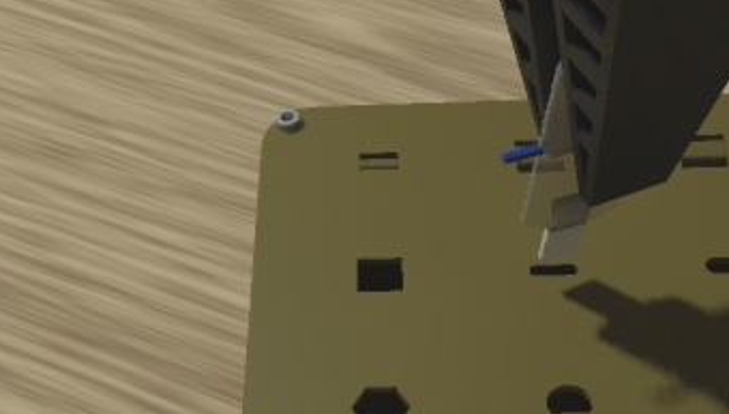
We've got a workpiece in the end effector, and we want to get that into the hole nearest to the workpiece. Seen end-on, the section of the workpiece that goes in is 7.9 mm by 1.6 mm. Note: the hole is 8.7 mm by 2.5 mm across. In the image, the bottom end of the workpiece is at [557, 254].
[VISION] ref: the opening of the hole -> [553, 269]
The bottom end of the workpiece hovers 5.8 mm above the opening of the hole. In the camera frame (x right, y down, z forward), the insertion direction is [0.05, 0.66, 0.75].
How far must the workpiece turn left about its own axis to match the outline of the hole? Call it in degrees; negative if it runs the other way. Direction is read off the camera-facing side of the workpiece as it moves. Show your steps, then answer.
Across its tip, its midline runs from [539, 259] to [576, 249]
Matched to the hole, that would run from [536, 253] to [578, 255]
So it's rolled about 22° right
=> +22

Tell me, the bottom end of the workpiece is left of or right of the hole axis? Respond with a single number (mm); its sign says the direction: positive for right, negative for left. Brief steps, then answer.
Tip at [557, 254], hole at [553, 269]
Gap along the axis ≈ 5.8 mm
Pushed straight in, it lands at [555, 276]
Its miss has a component of 2.7 px right
Scale that way ≈ 5.28 px/mm
Offset = 2.7 / 5.28 = 0.5 mm
=> +0.5

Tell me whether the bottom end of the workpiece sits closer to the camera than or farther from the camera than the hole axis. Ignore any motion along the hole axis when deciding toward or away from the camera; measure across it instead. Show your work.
Tip at [557, 254], hole at [553, 269]
Gap along the axis ≈ 5.8 mm
Pushed straight in, it lands at [555, 276]
Its miss has a component of 5.9 px closer to the camera
Scale that way ≈ 3.78 px/mm
Offset = 5.9 / 3.78 = 1.6 mm
=> Closer

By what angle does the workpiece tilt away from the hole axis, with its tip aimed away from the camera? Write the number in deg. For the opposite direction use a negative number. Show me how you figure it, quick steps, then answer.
If it were straight, the workpiece would be seen about 44° from end-on
It's seen about 41° from end-on
Its top leans 44 - 41 = 3° closer to the camera, so its tip points farther from the camera
=> +3

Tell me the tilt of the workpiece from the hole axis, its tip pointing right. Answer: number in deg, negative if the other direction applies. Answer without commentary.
-7

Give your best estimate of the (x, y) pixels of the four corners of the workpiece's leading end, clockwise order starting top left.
[537, 256], [574, 246], [578, 252], [540, 263]

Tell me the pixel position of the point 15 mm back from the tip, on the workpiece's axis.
[572, 201]

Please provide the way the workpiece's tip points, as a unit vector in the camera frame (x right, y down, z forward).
[-0.06, 0.60, 0.80]

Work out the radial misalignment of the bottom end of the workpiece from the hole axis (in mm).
1.6 mm
